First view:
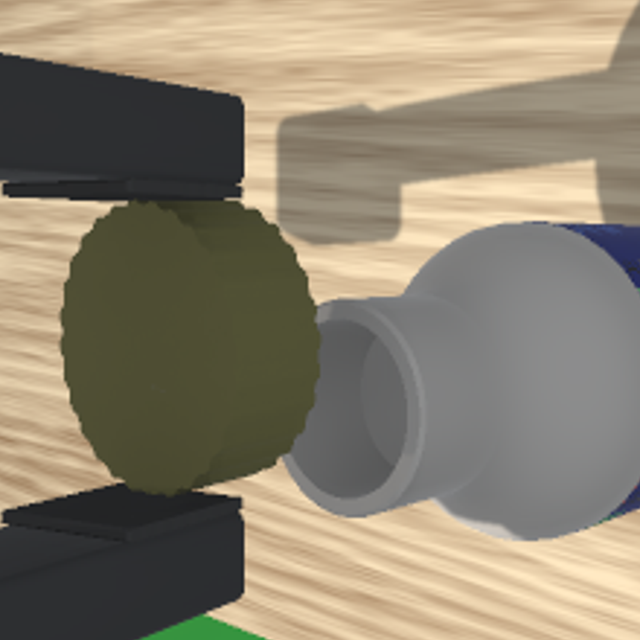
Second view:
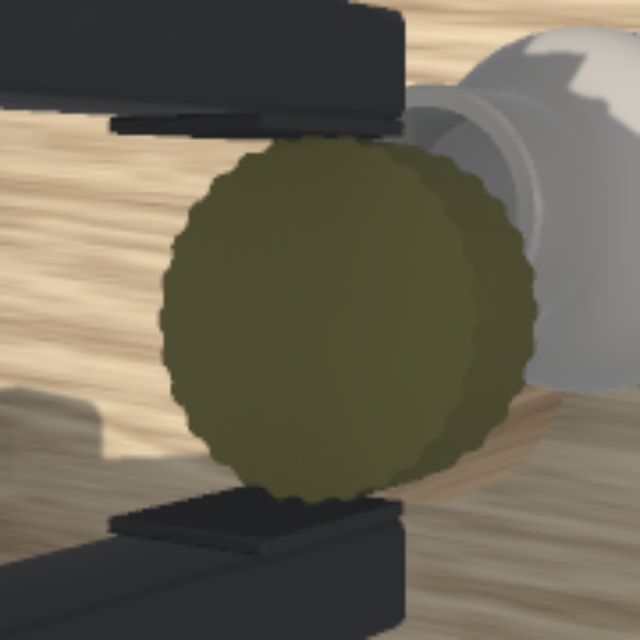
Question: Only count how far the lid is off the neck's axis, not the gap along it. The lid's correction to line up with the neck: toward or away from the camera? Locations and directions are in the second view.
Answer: Away

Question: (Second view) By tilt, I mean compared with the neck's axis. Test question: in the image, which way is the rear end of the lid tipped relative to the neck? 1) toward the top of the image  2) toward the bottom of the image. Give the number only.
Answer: 1

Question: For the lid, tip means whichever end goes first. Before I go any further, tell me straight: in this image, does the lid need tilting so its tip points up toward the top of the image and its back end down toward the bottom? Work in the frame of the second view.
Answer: Yes

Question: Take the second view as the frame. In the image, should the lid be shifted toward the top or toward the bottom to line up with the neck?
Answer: Toward the top

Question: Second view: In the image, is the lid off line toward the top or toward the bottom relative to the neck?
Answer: Toward the bottom
